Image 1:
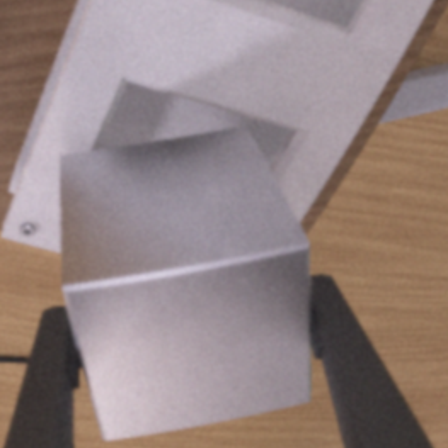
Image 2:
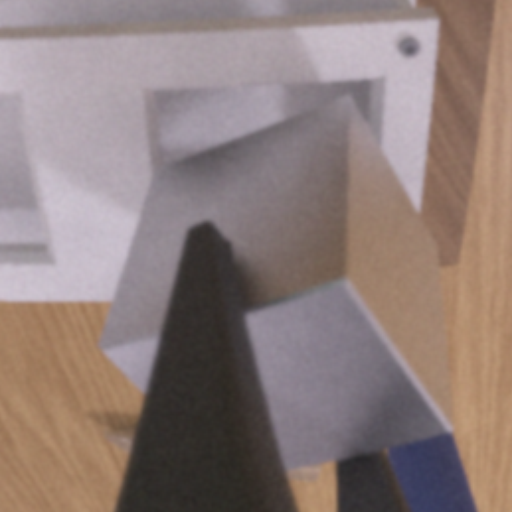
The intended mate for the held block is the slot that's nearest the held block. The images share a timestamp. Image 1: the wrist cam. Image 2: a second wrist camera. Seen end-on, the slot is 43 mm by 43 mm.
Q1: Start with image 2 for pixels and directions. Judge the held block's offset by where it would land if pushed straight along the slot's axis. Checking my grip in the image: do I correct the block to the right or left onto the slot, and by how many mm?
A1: Left, 6 mm

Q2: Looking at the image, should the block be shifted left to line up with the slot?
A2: Yes

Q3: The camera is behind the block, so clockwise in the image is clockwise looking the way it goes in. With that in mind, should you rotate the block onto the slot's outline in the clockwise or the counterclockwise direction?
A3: Rotate it in the clockwise direction.

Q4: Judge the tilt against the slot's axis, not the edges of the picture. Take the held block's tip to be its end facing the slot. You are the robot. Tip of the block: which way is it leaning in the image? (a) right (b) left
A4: a

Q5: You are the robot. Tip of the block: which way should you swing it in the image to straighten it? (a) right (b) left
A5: b

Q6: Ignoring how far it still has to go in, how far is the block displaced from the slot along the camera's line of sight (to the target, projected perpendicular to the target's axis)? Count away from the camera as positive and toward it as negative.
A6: +3 mm

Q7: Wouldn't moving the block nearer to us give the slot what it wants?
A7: Yes
